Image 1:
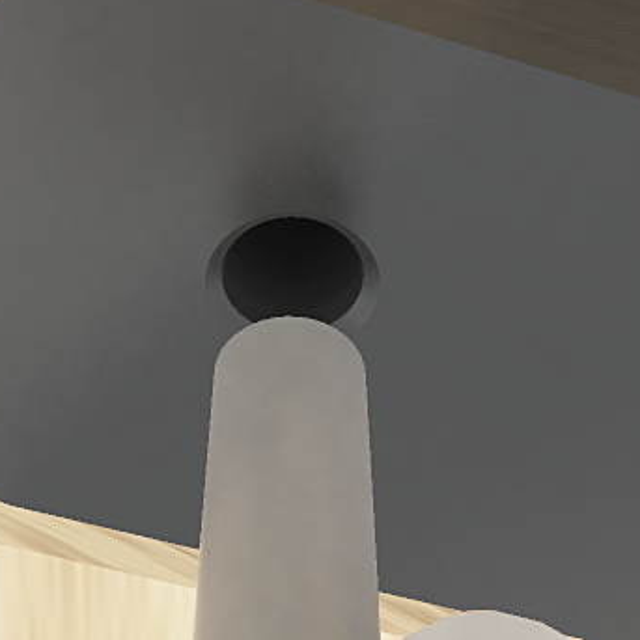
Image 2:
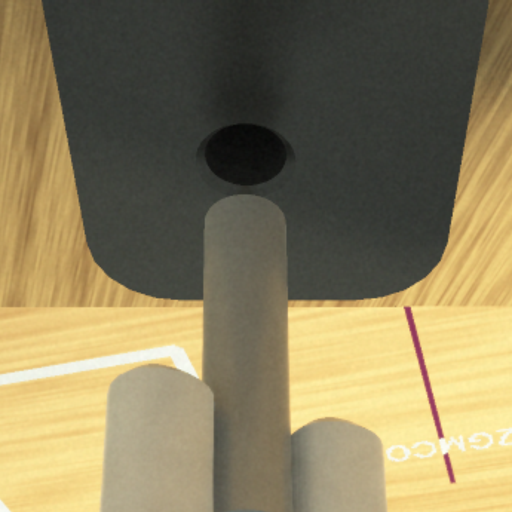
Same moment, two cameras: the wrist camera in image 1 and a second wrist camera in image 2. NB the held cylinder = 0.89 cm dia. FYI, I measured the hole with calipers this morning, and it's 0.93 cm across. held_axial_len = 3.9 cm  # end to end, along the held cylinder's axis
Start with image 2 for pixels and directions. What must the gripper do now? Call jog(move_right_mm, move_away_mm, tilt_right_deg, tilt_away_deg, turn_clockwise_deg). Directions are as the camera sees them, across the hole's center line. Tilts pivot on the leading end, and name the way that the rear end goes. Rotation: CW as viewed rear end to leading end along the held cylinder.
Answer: jog(0.1, -0.1, 0, 0, 0)
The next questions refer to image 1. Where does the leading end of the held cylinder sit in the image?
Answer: [289, 377]
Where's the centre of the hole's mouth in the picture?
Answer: [292, 285]
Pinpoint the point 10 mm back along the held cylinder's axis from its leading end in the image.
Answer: [288, 499]
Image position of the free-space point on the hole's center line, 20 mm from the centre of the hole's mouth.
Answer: [290, 510]
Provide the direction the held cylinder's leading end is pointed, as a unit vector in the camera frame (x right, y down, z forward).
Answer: [0.00, -0.50, 0.87]
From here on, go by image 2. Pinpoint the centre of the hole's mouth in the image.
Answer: [245, 162]
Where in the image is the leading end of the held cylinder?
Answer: [245, 224]
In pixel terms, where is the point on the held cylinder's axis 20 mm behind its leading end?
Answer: [245, 370]
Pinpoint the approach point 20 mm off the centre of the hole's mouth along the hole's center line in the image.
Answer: [246, 298]
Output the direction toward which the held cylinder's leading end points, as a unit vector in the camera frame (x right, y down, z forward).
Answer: [-0.04, -0.87, 0.50]
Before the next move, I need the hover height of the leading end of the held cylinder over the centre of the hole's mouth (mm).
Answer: 9.3
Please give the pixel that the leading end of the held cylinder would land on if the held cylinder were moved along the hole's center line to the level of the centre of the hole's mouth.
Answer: [245, 162]
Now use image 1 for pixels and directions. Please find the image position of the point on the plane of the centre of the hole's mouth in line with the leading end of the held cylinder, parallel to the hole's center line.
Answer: [290, 284]
